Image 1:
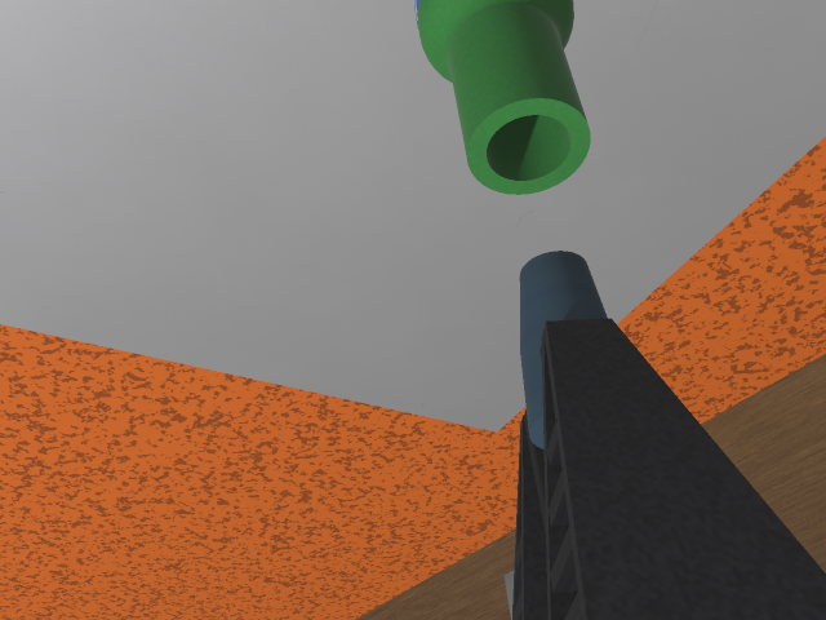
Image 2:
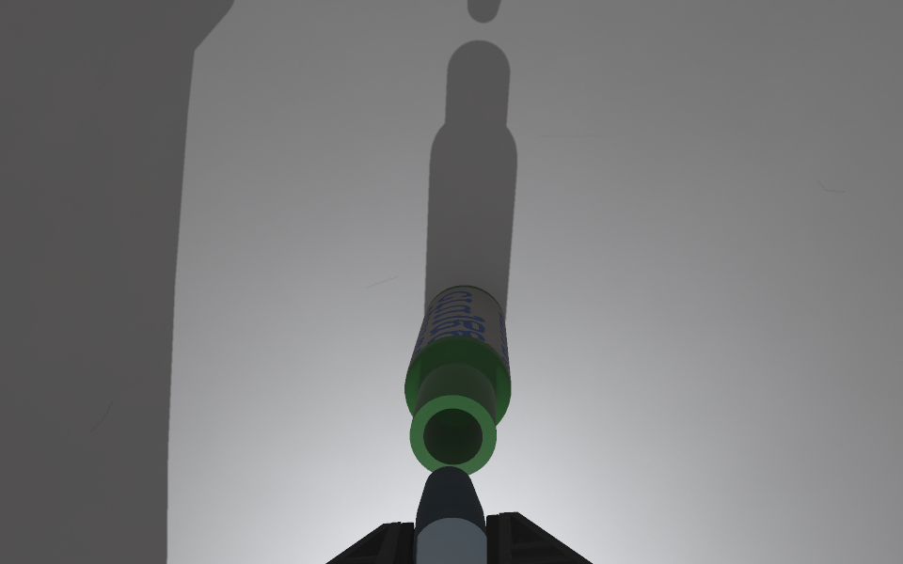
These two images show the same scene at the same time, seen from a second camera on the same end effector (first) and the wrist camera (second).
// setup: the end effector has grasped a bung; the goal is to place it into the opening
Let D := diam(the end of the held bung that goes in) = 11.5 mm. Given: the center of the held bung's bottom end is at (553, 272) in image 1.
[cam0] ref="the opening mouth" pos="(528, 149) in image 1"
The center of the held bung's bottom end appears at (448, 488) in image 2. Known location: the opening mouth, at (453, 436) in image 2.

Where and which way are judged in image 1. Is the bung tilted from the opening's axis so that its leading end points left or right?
right
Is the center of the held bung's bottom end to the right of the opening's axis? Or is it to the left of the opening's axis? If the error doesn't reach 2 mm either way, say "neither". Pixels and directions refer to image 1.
neither
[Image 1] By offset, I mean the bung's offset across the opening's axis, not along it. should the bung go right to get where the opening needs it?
yes
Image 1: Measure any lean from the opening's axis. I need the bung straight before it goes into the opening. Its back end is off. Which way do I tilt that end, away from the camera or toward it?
Toward the camera.
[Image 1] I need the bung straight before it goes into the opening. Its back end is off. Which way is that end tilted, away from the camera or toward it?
Away from the camera.
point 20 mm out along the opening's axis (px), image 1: (554, 250)
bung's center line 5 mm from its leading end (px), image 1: (559, 304)
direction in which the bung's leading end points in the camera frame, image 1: [-0.06, -0.82, 0.58]
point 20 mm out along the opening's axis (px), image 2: (449, 475)
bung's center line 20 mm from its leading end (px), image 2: (451, 545)
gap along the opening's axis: 23.7 mm
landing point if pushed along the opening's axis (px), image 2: (453, 440)
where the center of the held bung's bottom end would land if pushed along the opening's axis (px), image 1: (523, 149)
